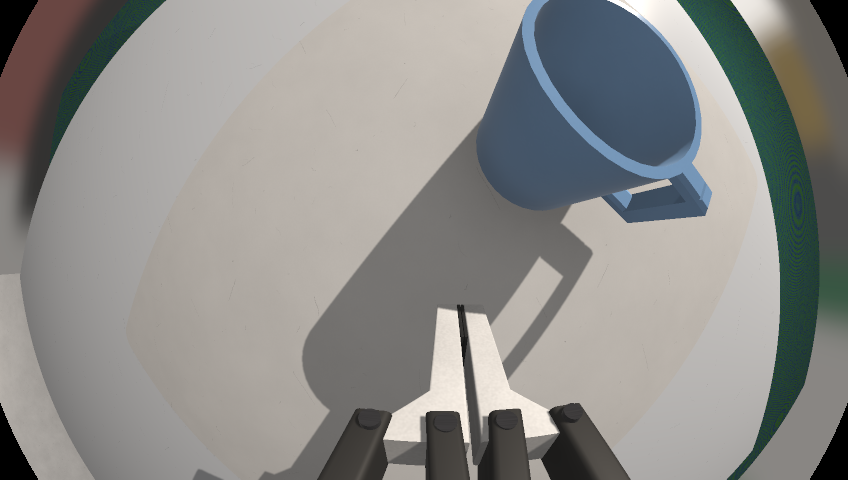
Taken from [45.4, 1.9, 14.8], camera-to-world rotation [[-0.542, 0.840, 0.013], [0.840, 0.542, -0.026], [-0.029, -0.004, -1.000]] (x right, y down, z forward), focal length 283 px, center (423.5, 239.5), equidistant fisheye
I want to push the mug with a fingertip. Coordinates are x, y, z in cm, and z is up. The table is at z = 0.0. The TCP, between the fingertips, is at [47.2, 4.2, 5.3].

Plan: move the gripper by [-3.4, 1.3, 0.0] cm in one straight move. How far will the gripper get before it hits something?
All the way
